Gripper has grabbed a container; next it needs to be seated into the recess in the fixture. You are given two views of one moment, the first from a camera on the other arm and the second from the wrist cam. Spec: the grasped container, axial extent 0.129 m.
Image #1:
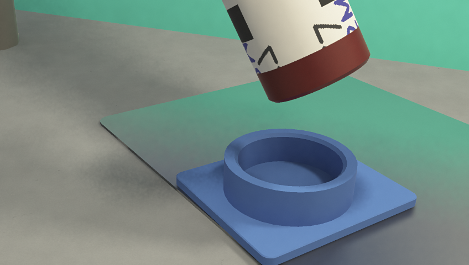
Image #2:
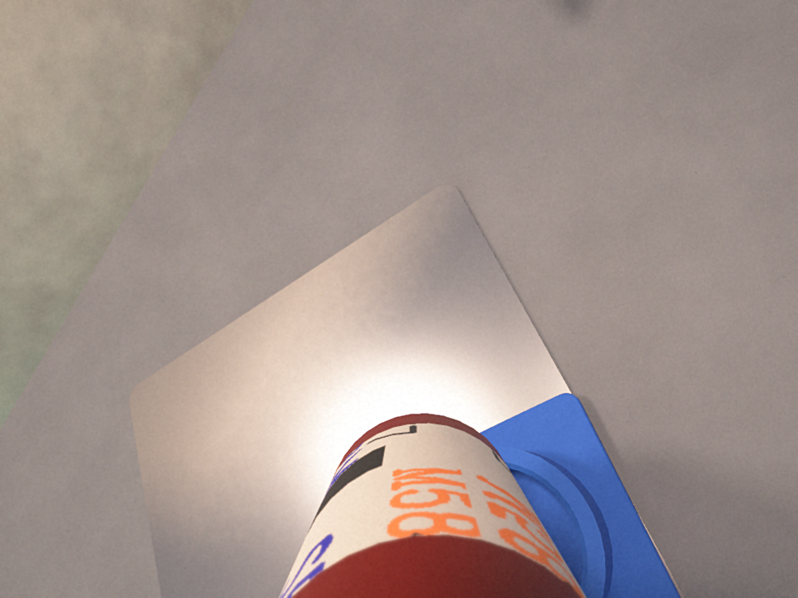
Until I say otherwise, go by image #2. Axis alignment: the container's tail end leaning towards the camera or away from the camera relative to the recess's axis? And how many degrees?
21 degrees towards

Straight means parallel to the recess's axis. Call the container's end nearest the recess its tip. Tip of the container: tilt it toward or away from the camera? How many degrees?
Toward, 21°

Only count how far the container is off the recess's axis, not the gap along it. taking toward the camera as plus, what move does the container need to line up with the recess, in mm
+2.9 mm
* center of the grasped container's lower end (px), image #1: (319,79)
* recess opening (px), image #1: (290,157)
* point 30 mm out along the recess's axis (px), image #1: (294,110)
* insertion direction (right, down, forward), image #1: [-0.03, 0.90, 0.44]
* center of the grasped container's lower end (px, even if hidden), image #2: (422,503)
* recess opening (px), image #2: (496,552)
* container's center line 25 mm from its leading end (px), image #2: (424,537)
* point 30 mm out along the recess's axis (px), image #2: (470,561)
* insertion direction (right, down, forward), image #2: [0.42, 0.28, 0.86]
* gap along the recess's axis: 54.9 mm
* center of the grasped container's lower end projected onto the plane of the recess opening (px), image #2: (478,500)
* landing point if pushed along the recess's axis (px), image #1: (310,171)
